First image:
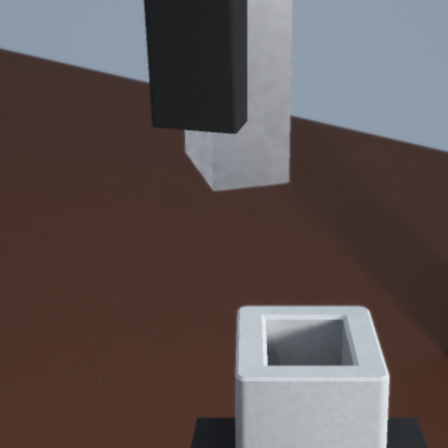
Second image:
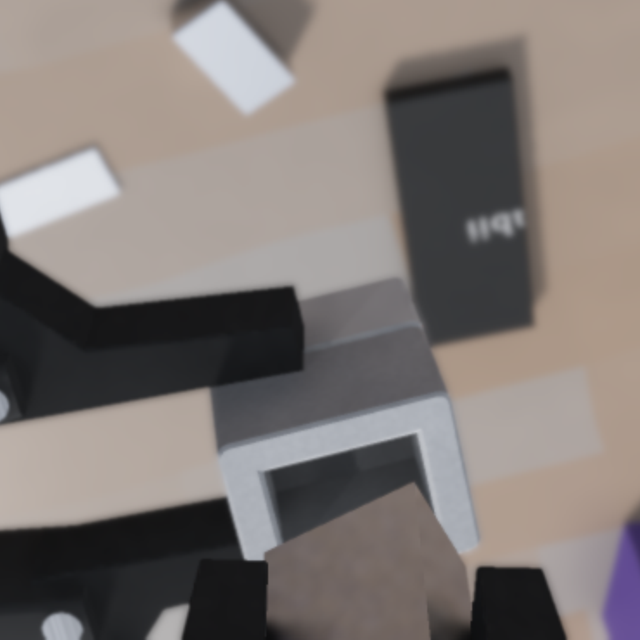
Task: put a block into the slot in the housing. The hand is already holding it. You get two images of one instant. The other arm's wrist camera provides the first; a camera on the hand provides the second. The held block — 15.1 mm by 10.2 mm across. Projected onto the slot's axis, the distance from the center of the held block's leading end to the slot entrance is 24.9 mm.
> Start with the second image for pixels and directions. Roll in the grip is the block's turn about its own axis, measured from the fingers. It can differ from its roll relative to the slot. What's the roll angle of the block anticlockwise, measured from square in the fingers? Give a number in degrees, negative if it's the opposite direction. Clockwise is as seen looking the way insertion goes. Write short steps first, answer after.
Across its tip, its midline runs from (291, 591) to (440, 522)
Square in the fingers, that would run from (281, 555) to (449, 559)
So it's rolled about 31° anticlockwise
Final answer: 31
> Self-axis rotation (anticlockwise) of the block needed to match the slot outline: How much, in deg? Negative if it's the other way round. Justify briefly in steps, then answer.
Across its tip, its midline runs from (291, 591) to (440, 522)
Matched to the slot, that would run from (283, 572) to (448, 541)
So it's rolled about 17° anticlockwise
Final answer: -17
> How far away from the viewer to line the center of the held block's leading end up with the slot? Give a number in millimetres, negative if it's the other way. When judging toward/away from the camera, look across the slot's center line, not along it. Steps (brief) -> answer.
The second image: tip at (365, 557), slot at (352, 500)
The first image: tip at (235, 168), slot at (307, 338)
Let g be the gap along the axis, d the offset away from the second image's camera, and s the offset to the right in the second image
s ≈ -0.1 mm
In the second image it looks 5.1 mm out along the axis: 0.55 g + 0.84 d = 5.1
In the first image it looks 22.4 mm out along the axis: 0.91 g + 0.03 d + 0.41 s = 22.4
Solving: g = 25.0 mm, d = -10.3 mm
Final answer: 10.3
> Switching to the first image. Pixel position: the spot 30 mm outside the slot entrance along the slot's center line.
(311, 130)
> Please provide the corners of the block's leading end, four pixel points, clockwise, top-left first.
(185, 154), (254, 147), (288, 184), (212, 192)
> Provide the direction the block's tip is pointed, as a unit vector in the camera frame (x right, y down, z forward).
[0.00, 0.93, 0.37]
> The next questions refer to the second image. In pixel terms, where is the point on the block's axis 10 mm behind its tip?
(369, 628)
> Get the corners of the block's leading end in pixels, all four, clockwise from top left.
(263, 550), (413, 479), (466, 564), (319, 631)
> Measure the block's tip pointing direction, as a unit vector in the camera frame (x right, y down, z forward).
[-0.02, -0.39, 0.92]
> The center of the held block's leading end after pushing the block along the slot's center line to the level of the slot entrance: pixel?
(331, 419)
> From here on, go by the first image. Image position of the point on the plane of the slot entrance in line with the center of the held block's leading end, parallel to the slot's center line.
(235, 339)
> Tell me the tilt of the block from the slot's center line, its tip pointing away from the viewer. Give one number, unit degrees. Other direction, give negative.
7
